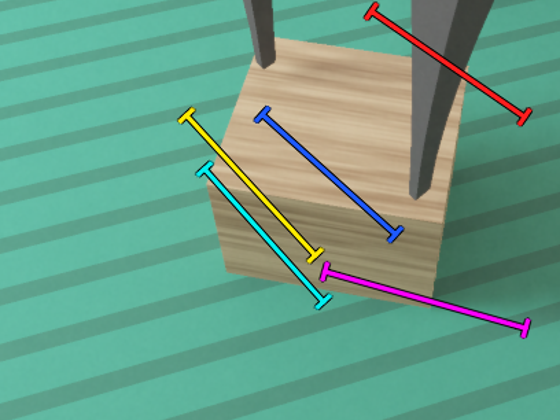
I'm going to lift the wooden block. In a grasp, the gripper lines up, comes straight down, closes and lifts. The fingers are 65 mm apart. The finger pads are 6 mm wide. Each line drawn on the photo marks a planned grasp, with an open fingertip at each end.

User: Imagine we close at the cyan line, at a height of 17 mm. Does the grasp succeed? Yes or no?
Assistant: No
